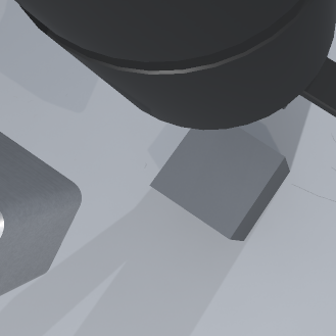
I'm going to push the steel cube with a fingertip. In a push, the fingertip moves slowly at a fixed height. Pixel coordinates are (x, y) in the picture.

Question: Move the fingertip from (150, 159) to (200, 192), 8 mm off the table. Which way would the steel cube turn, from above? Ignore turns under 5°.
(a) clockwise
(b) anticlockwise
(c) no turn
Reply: b
